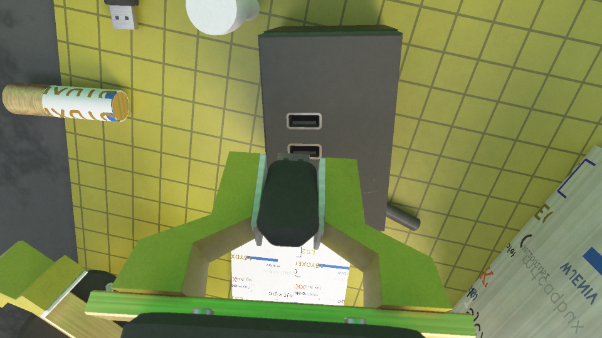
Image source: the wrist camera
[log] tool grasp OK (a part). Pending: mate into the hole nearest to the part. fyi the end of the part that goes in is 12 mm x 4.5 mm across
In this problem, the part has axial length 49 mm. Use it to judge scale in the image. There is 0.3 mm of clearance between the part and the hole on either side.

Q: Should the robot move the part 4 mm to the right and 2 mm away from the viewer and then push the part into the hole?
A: Not yet. Swing the part's rear end 5° to the left, pivoting on its tip. Roll it 4° anticlockwise, as seen from its rear end. Then make that move, and slide it straight in.
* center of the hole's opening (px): (304, 151)
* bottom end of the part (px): (293, 158)
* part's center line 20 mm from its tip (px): (291, 183)
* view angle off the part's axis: 25°
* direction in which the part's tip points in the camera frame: [0.02, -0.44, 0.90]
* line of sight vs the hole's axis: 22°
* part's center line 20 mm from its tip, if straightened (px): (286, 182)
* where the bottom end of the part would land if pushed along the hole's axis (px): (297, 144)
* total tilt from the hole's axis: 5°
